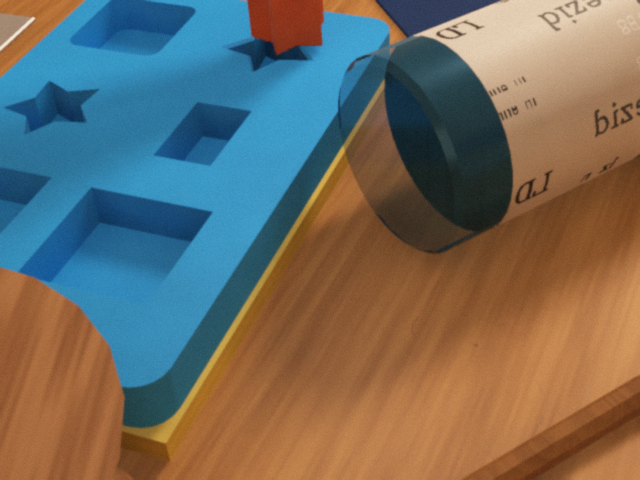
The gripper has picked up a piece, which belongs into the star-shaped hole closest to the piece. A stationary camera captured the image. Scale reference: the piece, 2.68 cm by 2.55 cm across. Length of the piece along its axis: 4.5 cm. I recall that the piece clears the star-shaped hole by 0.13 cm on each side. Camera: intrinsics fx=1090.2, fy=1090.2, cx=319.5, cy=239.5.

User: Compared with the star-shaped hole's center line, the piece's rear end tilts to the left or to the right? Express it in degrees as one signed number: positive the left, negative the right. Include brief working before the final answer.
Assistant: Tip at [291, 36]
10 mm back along its center line: [288, 10]
If it were straight, that would be at [289, 10]
The difference has a component of 0.0 px to the left
At about 2.89 px/mm, that's 0.0 / 2.89 = 0.0 mm
Its rear end leans asin(0.0 / 10) = 0° that way
Answer: 0
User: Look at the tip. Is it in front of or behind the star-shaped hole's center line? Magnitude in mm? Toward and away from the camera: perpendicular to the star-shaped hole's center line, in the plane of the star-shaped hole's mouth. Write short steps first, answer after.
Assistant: Tip at [291, 36], star-shaped hole at [272, 45]
Gap along the axis ≈ 1.2 mm
Pushed straight in, it lands at [291, 39]
Its miss has a component of 4.5 px away from the viewer
Scale that way ≈ 1.43 px/mm
Offset = 4.5 / 1.43 = 3.1 mm
Answer: Behind, 3.1 mm
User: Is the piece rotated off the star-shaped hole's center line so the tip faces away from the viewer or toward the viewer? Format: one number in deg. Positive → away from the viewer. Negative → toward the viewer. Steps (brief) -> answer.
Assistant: Tip at [291, 36]
10 mm back along its center line: [288, 10]
If it were straight, that would be at [289, 10]
The difference has a component of 0.0 px away from the viewer
At about 1.39 px/mm, that's 0.0 / 1.39 = 0.0 mm
Its rear end leans asin(0.0 / 10) = 0° that way
Answer: 0
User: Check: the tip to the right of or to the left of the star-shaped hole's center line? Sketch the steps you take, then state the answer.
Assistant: Tip at [291, 36], star-shaped hole at [272, 45]
Gap along the axis ≈ 1.2 mm
Pushed straight in, it lands at [291, 39]
Its miss has a component of 19.5 px to the right
Scale that way ≈ 2.84 px/mm
Offset = 19.5 / 2.84 = 6.9 mm
Answer: Right
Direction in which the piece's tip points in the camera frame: [0.06, 0.76, 0.64]
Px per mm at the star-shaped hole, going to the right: 2.9
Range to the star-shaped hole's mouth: 38.9 cm
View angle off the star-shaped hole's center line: 60°
